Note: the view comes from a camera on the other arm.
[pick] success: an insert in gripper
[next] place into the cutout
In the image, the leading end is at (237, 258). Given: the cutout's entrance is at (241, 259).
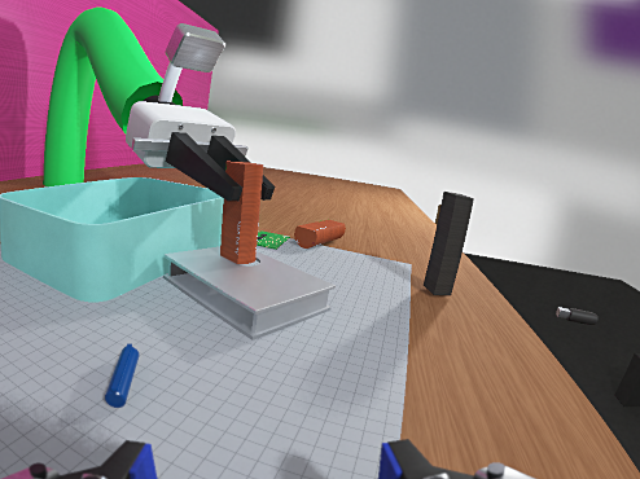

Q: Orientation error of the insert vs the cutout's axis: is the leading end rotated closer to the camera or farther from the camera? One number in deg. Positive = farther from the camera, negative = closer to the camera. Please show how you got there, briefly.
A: If it were straight, the insert would be seen about 71° from end-on
It's seen about 73° from end-on
Its tail end leans 73 - 71 = 2° farther from the camera, so its leading end points closer to the camera
Answer: -2
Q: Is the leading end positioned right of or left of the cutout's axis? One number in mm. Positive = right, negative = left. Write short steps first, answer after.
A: Leading end at (237, 258), cutout at (241, 259)
Gap along the axis ≈ 0.8 mm
Pushed straight in, it lands at (237, 259)
Its miss has a component of 4.7 px left
Scale that way ≈ 1.32 px/mm
Offset = 4.7 / 1.32 = 3.6 mm
Answer: -3.6
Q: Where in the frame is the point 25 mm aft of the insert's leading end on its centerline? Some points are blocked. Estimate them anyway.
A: (239, 226)
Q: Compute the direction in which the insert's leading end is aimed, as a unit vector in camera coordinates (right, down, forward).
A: [-0.09, 0.98, 0.19]
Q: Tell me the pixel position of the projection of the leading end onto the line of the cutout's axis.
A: (241, 258)
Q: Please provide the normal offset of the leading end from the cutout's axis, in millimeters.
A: 3.7
